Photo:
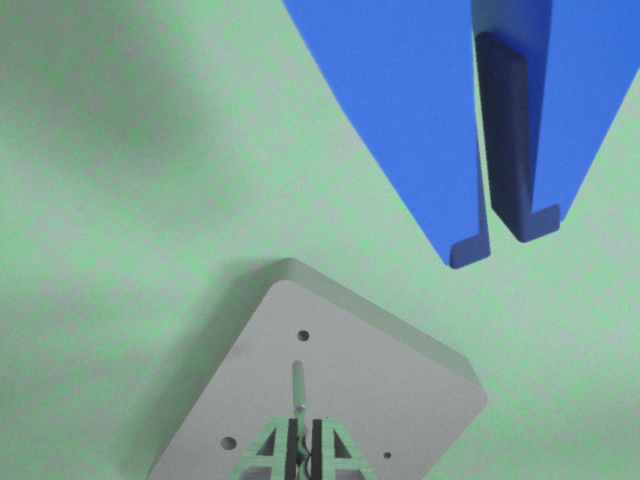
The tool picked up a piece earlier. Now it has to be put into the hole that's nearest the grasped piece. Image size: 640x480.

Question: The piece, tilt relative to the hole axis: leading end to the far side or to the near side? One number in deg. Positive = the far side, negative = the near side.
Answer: +6
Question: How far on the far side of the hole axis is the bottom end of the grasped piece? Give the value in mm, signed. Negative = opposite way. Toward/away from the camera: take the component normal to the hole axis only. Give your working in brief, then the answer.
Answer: Leading end at (297, 365), hole at (303, 335)
Gap along the axis ≈ 25.6 mm
Pushed straight in, it lands at (300, 326)
Its miss has a component of 9.2 px to the near side
Scale that way ≈ 2.39 px/mm
Offset = 9.2 / 2.39 = 3.8 mm
So: -3.8
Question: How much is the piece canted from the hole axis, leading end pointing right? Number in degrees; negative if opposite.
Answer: -4
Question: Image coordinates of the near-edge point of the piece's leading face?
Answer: (297, 360)
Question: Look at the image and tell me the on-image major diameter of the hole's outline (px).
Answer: 13
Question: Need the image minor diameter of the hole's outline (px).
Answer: 11
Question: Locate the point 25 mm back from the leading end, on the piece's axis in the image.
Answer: (300, 409)
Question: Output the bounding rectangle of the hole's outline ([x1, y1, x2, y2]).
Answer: [296, 330, 309, 341]
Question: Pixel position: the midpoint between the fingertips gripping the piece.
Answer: (304, 434)
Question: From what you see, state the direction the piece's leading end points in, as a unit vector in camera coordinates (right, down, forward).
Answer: [-0.08, -0.23, 0.97]
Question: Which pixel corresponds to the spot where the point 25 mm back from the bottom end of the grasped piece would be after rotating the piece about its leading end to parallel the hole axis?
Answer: (293, 416)
